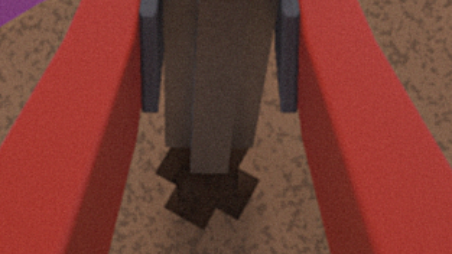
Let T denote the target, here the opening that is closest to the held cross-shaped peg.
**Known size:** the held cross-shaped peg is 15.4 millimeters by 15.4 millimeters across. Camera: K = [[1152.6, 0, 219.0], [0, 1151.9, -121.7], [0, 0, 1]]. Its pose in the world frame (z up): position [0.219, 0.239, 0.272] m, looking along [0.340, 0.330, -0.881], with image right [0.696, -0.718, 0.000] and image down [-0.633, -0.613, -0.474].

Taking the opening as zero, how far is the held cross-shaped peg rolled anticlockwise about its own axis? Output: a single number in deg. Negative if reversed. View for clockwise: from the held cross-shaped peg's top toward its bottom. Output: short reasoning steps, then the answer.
Across its bottom, its midline runs from (165, 129) to (252, 130)
Matched to the opening, that would run from (171, 109) to (247, 151)
So it's rolled about 29° anticlockwise
=> 29
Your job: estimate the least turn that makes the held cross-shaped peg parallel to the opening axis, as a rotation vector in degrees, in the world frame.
[1, -4, 0]
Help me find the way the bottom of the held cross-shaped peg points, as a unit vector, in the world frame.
[-0.08, -0.02, -1.00]
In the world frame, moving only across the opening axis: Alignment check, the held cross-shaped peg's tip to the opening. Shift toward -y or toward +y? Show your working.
Move to the right ≈ -0.4 mm, along [0.70, -0.72, 0.00]
Move toward the bottom of the picture ≈ 5.0 mm, along [-0.72, -0.70, 0.00]
y: -0.4 × -0.72 + 5.0 × -0.7 = -3.2 mm
=> -y
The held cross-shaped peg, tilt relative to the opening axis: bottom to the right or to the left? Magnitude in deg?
left, 2°
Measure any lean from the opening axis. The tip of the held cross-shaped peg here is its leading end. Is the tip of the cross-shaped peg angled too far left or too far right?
Too far left
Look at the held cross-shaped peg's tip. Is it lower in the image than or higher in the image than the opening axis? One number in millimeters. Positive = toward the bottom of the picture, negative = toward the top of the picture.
-5.0
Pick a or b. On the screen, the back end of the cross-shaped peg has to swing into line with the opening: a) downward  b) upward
a
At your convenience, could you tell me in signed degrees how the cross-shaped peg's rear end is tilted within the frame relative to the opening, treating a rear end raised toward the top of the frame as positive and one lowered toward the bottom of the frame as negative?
+4°
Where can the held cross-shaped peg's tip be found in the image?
(209, 130)
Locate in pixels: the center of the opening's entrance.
(207, 176)
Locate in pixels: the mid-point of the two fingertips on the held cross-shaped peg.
(219, 2)
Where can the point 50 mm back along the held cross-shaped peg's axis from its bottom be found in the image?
(219, 4)
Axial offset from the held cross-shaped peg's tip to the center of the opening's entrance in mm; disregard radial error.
Hard to tell from nearly end-on: about 9 to 32 mm. A look from the side would settle it.
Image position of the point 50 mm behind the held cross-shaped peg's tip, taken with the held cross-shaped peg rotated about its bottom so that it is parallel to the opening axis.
(206, 28)
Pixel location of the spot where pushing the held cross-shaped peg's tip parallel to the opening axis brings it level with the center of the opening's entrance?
(209, 149)
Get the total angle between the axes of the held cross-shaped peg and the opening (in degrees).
5°
